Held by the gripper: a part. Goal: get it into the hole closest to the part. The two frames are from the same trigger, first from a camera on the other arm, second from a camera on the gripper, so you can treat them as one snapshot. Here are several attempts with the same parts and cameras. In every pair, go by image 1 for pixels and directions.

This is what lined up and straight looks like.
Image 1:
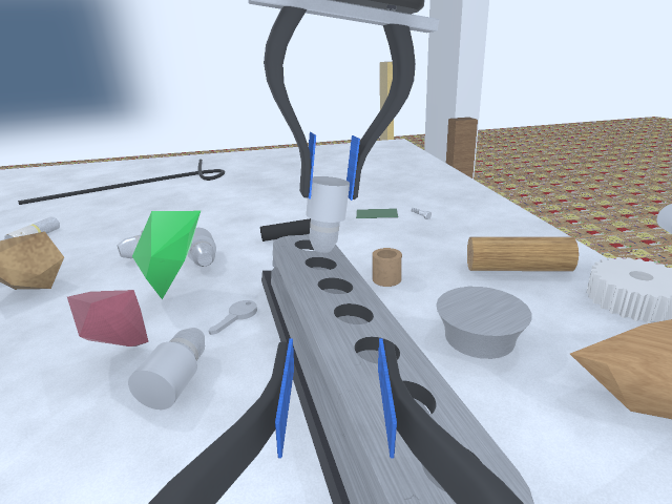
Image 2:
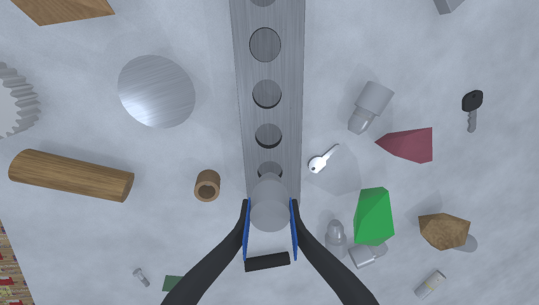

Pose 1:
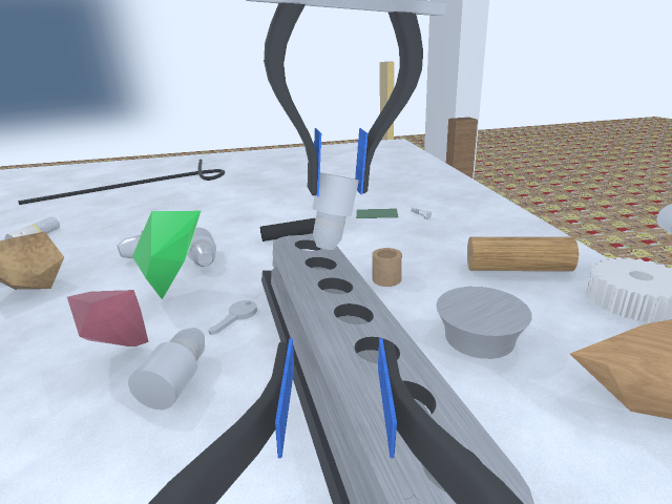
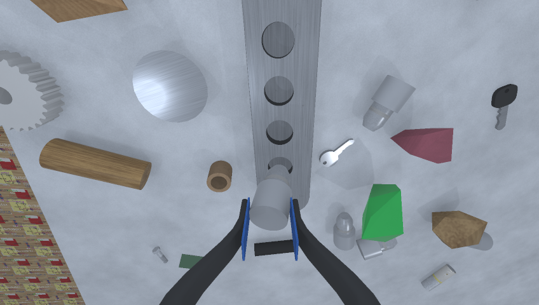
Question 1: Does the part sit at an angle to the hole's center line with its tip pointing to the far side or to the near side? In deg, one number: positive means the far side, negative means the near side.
-10
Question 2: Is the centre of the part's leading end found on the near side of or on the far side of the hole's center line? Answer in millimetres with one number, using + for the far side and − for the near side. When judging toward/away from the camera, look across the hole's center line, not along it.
-6.6
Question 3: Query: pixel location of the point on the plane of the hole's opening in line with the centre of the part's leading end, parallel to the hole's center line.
[323, 267]

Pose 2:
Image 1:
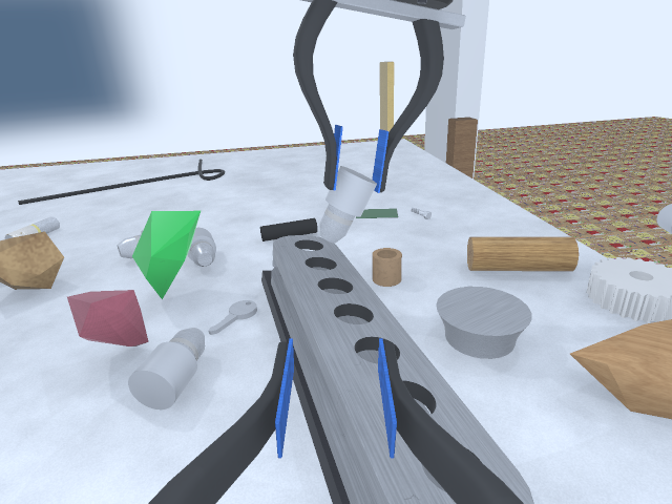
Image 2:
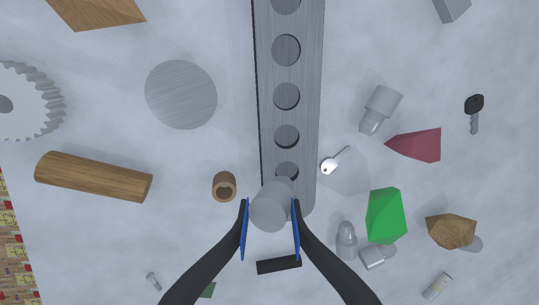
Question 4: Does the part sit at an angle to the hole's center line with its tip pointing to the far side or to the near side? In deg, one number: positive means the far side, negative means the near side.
-4
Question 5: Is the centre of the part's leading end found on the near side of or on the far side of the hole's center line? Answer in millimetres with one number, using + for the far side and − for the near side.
1.0
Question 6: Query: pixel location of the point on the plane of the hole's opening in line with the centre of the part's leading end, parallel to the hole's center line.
[325, 263]
